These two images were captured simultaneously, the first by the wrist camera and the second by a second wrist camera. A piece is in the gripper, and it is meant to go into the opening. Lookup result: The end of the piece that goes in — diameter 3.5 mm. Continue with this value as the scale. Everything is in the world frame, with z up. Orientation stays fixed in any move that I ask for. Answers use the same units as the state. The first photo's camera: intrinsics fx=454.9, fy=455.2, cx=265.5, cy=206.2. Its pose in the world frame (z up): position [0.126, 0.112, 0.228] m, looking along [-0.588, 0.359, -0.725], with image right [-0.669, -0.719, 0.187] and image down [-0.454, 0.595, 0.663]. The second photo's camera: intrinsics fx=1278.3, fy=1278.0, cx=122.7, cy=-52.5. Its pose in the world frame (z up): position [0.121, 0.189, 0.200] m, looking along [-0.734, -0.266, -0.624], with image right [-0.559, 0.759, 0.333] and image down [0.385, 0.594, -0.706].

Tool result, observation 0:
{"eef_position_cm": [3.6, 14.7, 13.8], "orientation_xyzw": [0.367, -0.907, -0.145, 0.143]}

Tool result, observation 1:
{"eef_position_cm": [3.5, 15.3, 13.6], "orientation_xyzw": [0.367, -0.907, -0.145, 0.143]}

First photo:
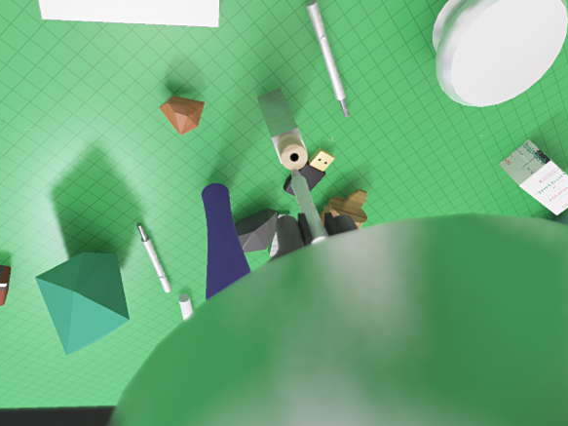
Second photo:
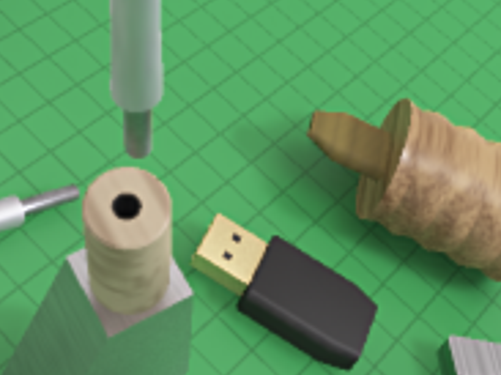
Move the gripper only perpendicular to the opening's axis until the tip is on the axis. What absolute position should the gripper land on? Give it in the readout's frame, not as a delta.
[3.5, 15.1, 13.6]

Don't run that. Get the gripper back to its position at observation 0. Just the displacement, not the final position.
[0.1, -0.6, 0.2]

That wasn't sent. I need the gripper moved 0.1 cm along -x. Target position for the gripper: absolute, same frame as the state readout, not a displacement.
[3.4, 15.3, 13.6]
